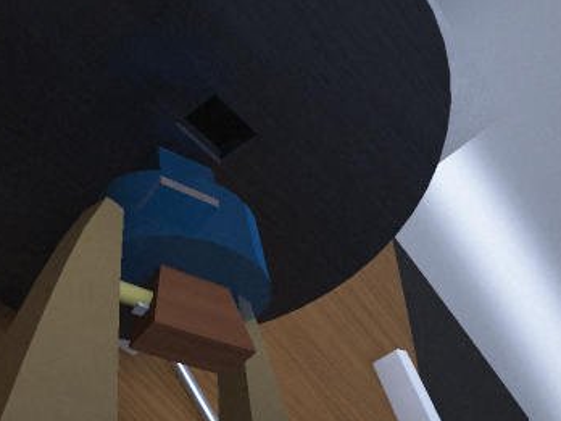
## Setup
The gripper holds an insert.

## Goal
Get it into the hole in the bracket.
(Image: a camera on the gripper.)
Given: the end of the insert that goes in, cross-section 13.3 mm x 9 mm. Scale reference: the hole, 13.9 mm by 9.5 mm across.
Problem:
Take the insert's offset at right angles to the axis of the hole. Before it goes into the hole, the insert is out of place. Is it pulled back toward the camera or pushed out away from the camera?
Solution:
Pushed out

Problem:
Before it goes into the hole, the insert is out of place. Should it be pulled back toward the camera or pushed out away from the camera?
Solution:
Pulled back

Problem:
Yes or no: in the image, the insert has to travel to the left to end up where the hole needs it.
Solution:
No

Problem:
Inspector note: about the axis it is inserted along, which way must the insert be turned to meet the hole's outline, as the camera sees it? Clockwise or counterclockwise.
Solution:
clockwise

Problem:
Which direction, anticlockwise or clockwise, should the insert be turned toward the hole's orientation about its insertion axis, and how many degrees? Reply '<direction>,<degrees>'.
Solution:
clockwise,18

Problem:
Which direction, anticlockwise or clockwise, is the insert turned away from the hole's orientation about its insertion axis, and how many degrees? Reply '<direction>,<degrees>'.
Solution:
anticlockwise,18

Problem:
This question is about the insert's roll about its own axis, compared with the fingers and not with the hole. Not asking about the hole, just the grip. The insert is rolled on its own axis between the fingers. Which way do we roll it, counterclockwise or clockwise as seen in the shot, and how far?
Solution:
Clockwise, 18°
